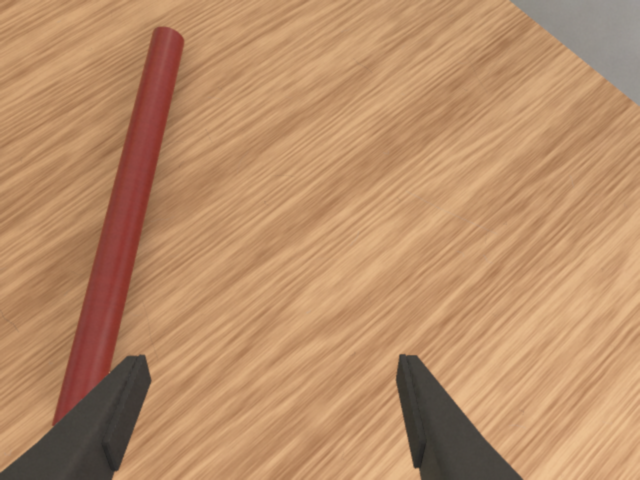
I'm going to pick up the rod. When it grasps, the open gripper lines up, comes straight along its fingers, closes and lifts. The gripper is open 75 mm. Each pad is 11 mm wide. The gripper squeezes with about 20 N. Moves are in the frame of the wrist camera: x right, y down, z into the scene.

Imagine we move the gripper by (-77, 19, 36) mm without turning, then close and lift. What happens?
It slips out as the fingers close.

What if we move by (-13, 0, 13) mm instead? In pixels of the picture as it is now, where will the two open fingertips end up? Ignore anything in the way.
(124, 356) and (352, 355)
